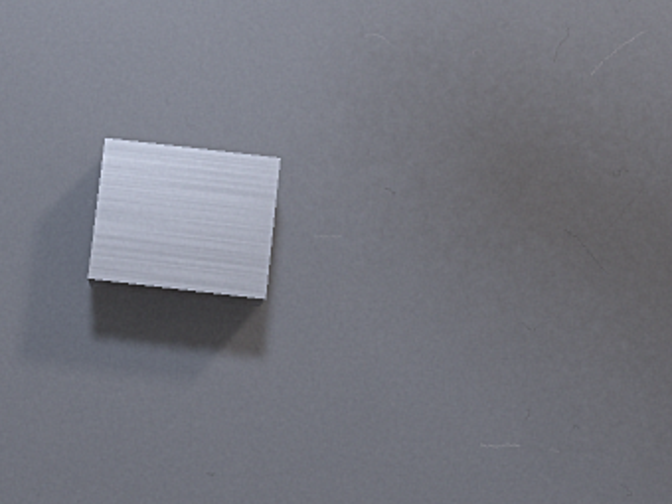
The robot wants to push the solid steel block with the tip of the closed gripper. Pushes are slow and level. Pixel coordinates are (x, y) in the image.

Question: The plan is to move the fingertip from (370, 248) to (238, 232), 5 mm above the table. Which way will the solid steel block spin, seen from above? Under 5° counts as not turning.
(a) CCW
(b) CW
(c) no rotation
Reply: c
